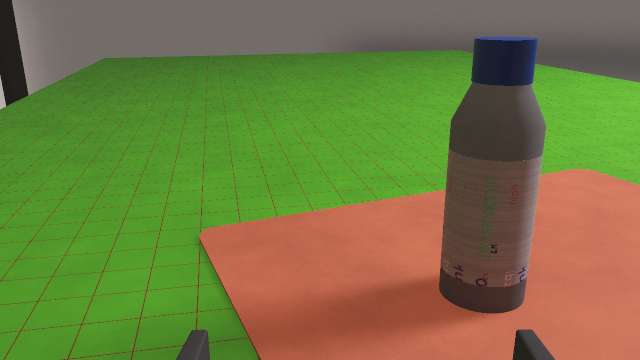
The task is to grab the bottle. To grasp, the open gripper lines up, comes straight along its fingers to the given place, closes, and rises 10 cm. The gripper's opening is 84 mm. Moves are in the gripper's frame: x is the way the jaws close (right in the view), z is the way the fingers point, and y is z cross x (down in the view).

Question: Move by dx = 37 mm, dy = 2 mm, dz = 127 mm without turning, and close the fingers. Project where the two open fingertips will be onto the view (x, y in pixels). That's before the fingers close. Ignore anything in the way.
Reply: (333, 196) and (501, 195)

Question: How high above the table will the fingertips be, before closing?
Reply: 56 mm

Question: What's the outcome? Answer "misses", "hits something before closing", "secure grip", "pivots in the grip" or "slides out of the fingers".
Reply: hits something before closing
